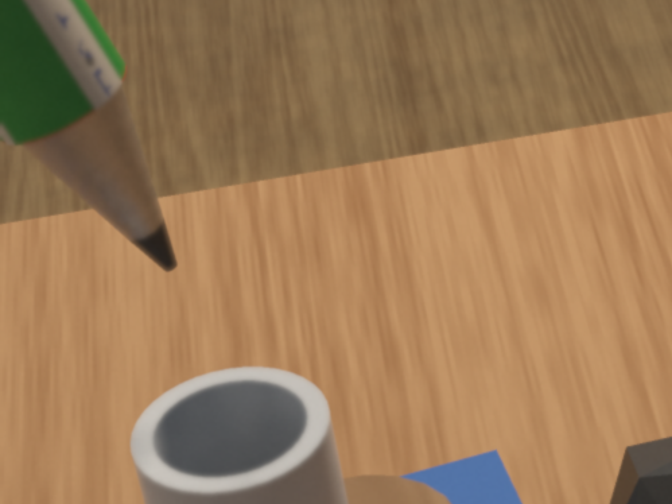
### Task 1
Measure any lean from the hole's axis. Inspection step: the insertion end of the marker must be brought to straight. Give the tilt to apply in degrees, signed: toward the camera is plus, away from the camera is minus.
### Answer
-6°
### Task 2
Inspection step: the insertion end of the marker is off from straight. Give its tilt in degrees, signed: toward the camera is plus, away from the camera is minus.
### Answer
6°
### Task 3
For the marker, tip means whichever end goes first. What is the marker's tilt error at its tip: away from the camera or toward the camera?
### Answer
The tip is off by 6° toward the camera.
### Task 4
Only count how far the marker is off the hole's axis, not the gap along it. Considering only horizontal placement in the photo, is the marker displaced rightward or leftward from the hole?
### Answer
It's displaced leftward.
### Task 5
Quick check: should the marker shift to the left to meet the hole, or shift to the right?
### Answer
It should shift to the right.
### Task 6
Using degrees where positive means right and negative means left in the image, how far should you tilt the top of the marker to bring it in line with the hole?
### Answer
18°
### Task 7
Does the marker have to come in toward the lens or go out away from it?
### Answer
in
